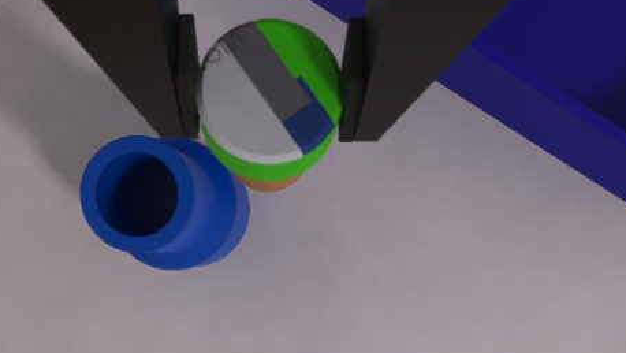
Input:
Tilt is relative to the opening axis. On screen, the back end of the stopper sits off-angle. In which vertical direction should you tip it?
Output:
Down

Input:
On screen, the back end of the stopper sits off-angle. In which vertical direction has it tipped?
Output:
Up

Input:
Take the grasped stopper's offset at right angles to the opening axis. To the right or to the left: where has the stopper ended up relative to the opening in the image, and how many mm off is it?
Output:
To the right, 25.7 mm

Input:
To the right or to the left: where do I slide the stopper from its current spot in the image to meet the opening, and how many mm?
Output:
To the left, 25.7 mm

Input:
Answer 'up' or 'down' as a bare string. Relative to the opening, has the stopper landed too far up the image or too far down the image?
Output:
up

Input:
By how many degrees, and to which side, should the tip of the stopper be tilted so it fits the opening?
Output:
4° to the right
